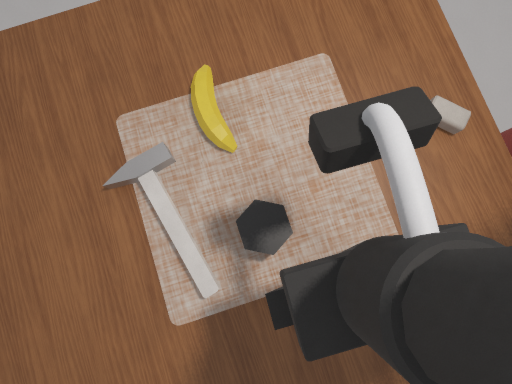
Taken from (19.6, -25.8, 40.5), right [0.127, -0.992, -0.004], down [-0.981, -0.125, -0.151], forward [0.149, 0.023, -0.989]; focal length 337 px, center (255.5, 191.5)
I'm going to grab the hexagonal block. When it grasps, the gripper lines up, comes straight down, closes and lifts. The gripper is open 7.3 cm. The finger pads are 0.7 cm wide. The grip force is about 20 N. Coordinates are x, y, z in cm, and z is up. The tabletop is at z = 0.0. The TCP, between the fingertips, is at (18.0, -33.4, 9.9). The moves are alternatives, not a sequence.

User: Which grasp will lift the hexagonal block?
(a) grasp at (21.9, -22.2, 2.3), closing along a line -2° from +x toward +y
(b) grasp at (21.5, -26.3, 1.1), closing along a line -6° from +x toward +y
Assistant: (b)
